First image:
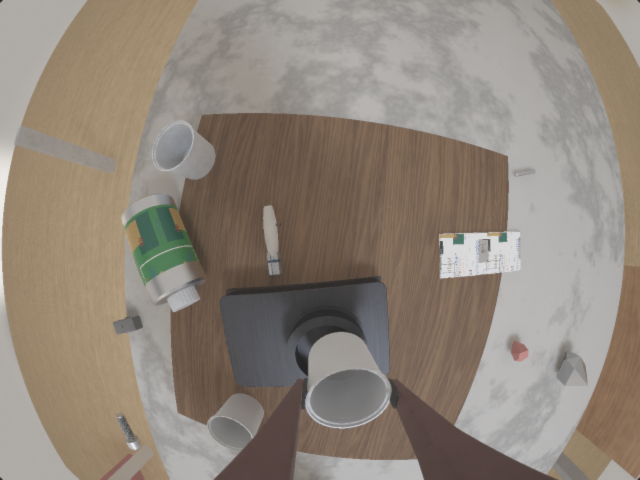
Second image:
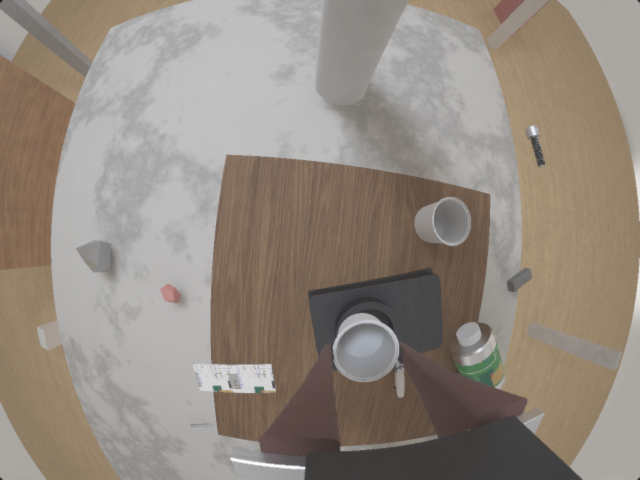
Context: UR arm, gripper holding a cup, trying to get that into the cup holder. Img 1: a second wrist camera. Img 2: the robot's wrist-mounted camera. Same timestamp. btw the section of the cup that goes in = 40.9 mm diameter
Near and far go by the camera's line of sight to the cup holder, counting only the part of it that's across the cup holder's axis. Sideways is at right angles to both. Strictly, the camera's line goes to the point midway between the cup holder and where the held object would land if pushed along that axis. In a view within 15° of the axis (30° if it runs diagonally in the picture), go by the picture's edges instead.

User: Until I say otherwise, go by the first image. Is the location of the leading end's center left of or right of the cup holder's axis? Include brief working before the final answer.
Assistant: Leading end at (338, 357), cup holder at (327, 355)
Gap along the axis ≈ 4.4 mm
Pushed straight in, it lands at (338, 355)
Its miss has a component of 10.6 px right
Scale that way ≈ 1.43 px/mm
Offset = 10.6 / 1.43 = 7.4 mm
Answer: right

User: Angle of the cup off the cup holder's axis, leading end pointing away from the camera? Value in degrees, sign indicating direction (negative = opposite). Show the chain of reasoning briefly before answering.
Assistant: If it were straight, the cup would be seen about 26° from end-on
It's seen about 34° from end-on
Its back end leans 34 - 26 = 8° away from the camera, so its leading end points toward the camera
Answer: -8

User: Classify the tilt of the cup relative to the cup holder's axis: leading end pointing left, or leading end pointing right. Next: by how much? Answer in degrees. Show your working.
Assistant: Leading end at (338, 357)
30 mm back along its center line: (345, 384)
If it were straight, that would be at (342, 379)
The difference has a component of 2.8 px right
At about 1.74 px/mm, that's 2.8 / 1.74 = 1.6 mm
Its back end leans asin(1.6 / 30) = 3° that way, so its leading end points left
Answer: left, 3°

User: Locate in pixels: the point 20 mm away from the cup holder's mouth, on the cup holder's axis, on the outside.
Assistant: (328, 368)

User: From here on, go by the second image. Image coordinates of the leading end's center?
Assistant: (361, 335)

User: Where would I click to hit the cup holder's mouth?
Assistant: (368, 333)

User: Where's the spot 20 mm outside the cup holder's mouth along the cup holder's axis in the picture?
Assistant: (373, 342)

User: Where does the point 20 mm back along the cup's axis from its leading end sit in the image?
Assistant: (363, 342)

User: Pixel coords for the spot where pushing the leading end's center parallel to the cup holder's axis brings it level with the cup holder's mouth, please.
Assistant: (360, 334)

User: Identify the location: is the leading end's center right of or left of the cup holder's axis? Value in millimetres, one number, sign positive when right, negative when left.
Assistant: -6.9
